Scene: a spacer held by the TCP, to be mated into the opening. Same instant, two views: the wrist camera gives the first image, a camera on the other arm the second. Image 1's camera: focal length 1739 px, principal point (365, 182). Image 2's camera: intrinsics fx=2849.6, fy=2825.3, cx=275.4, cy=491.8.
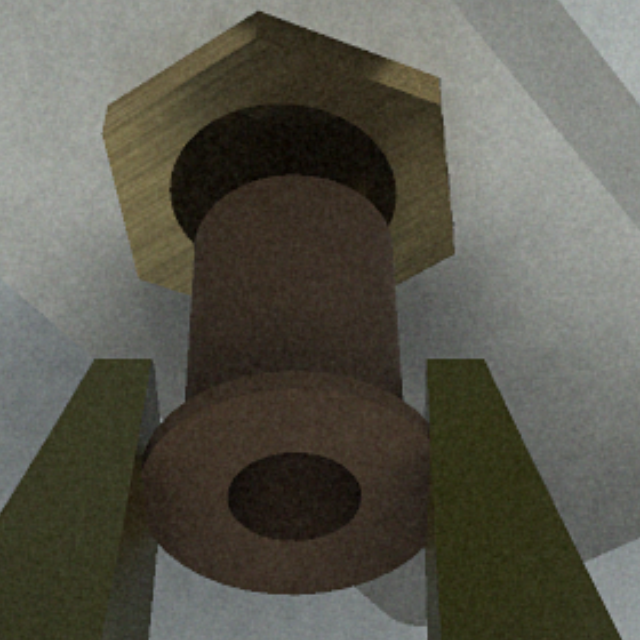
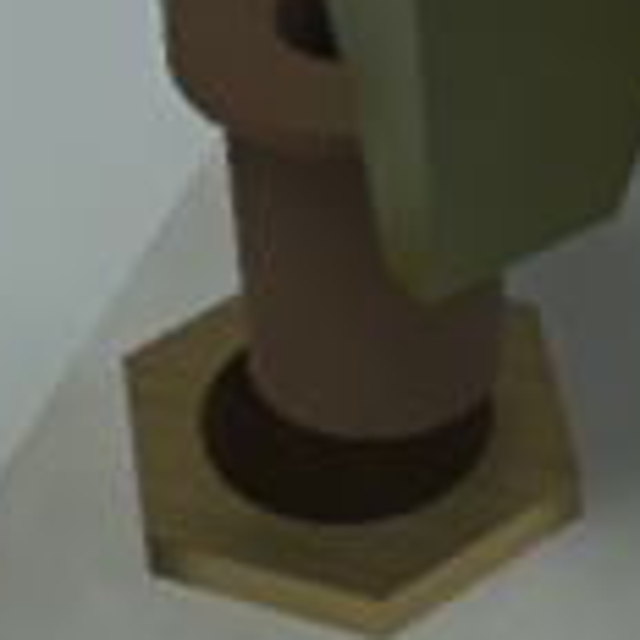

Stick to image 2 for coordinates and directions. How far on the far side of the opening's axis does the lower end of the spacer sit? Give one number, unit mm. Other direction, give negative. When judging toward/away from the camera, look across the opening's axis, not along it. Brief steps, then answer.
Image 2: leading end at (376, 348), opening at (346, 415)
Image 1: leading end at (293, 251), opening at (283, 195)
Let g be the gap along the axis, d the offset away from image 2's camera, and s the offset to the right in image 2
s ≈ 2.6 mm
In image 2 it looks 5.0 mm out along the axis: 0.69 g + 0.72 d - 0.01 s = 5.0
In image 1 it looks 1.4 mm across the axis (right is positive): 0.9 d - 0.43 s = 1.4
Solving: g = 4.4 mm, d = 2.8 mm
Answer: +2.8
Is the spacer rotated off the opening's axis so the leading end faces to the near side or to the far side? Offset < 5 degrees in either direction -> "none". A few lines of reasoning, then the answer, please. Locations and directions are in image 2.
Leading end at (376, 348)
10 mm back along its center line: (370, 249)
If it were straight, that would be at (371, 252)
The difference has a component of 3.3 px to the far side
At about 9.29 px/mm, that's 3.3 / 9.29 = 0.4 mm
Its rear end leans asin(0.4 / 10) = 2° that way, so its leading end points to the near side
Answer: none
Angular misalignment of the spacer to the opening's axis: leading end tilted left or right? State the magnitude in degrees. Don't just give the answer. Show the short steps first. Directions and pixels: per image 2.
Leading end at (376, 348)
10 mm back along its center line: (370, 249)
If it were straight, that would be at (371, 252)
The difference has a component of 0.9 px left
At about 13.69 px/mm, that's 0.9 / 13.69 = 0.1 mm
Its rear end leans asin(0.1 / 10) = 1° that way, so its leading end points right
Answer: right, 1 degree
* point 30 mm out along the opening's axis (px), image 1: (270, 415)
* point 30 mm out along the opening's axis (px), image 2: (326, 115)
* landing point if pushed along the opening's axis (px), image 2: (378, 387)
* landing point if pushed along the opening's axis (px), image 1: (295, 223)
